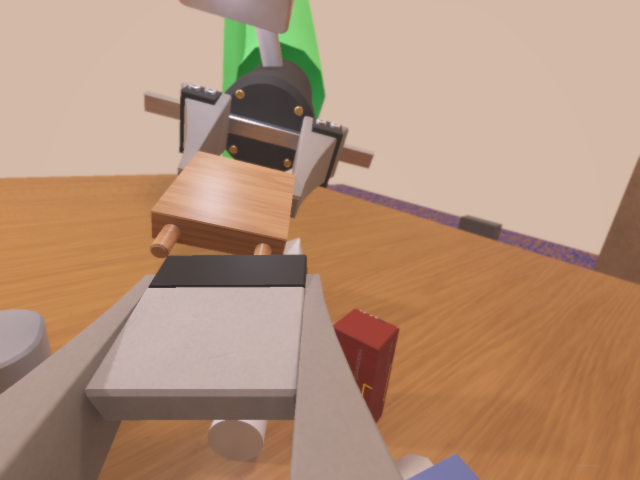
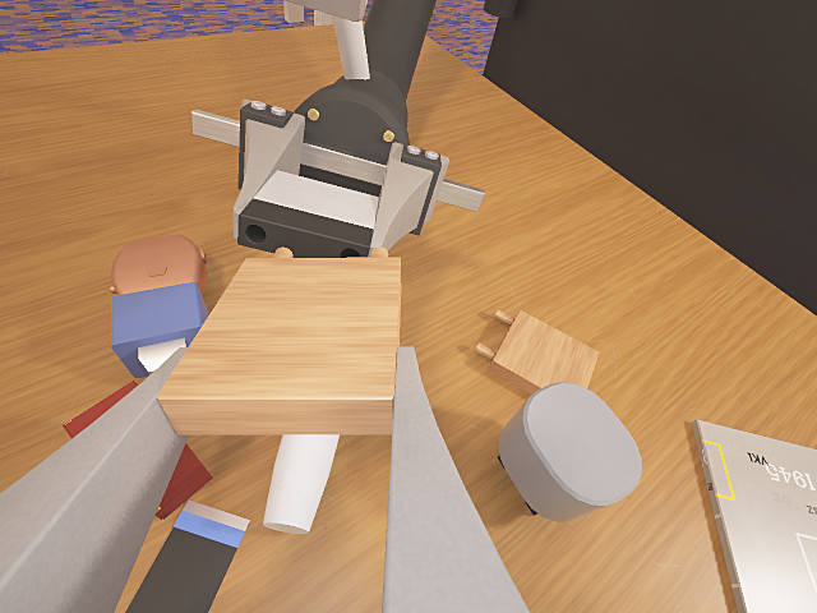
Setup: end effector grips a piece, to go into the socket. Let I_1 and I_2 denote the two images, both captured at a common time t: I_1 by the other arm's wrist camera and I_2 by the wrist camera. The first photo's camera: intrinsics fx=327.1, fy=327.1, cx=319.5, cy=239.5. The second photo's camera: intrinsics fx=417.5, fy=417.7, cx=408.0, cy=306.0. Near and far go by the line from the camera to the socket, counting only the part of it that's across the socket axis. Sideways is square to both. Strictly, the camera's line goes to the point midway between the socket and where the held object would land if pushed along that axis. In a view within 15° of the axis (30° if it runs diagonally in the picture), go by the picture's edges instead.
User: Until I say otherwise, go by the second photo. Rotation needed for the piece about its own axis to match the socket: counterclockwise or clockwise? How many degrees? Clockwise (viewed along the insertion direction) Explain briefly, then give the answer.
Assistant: Across its leading end, its midline runs from x=276, y=254 to x=388, y=253
Matched to the socket, that would run from x=275, y=240 to x=386, y=266
So it's rolled about 16° counterclockwise
=> clockwise, 16°
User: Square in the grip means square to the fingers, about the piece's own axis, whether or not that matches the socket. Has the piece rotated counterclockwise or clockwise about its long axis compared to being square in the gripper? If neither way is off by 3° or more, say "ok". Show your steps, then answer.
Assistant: Across its leading end, its midline runs from x=276, y=254 to x=388, y=253
Square in the fingers, that would run from x=276, y=254 to x=388, y=253
So it's rolled about 0°
=> ok
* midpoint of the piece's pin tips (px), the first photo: x=209, y=262
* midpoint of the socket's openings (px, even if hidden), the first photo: x=239, y=268
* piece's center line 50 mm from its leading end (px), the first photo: x=242, y=184
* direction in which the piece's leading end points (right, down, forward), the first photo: [0.01, 0.59, -0.81]
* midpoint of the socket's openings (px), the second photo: x=303, y=246
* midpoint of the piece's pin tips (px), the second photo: x=332, y=253
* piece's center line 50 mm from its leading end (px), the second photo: x=293, y=376
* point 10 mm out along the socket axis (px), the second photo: x=295, y=263
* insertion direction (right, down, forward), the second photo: [0.02, -0.59, 0.81]
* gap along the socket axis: 1.8 mm
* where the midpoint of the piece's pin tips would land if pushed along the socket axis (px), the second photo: x=333, y=250
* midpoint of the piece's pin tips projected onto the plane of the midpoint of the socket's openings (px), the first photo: x=207, y=266
